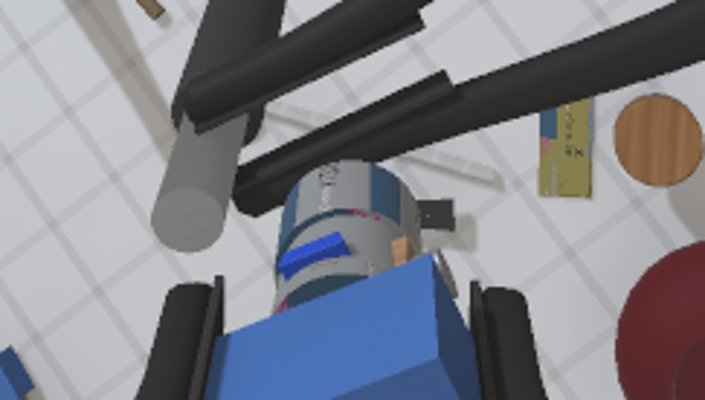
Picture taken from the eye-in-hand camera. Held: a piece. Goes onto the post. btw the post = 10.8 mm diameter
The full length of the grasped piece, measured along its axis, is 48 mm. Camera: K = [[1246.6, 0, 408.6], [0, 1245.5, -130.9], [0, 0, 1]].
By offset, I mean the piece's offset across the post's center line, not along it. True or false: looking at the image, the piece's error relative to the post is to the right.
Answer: True

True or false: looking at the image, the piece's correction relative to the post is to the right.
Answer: False

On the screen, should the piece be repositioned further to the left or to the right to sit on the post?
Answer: It should be repositioned further to the left.

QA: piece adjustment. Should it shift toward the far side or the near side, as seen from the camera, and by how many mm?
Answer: Far side, 4.1 mm
